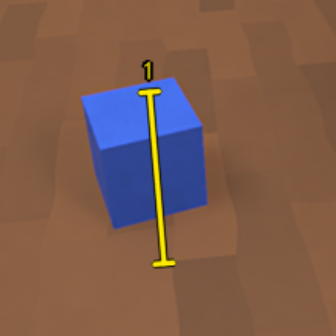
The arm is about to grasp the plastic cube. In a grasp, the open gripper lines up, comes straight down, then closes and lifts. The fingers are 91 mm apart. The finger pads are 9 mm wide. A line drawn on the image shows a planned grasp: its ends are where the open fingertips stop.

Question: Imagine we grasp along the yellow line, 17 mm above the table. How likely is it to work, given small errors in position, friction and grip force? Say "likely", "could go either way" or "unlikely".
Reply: likely
